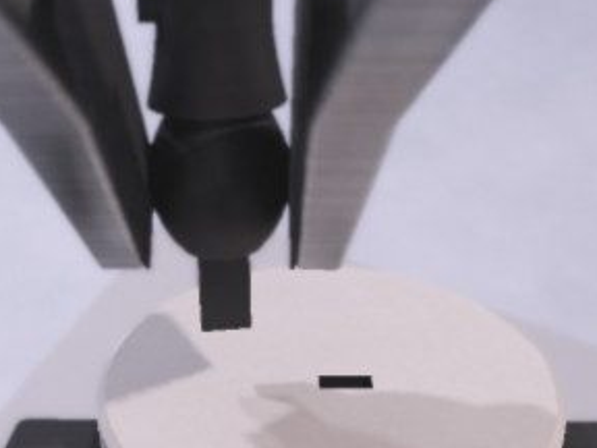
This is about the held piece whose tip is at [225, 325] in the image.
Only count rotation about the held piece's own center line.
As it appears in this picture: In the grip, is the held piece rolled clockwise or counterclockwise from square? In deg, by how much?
8 degrees counterclockwise
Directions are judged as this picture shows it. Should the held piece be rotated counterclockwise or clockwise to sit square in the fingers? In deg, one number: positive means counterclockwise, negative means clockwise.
-8
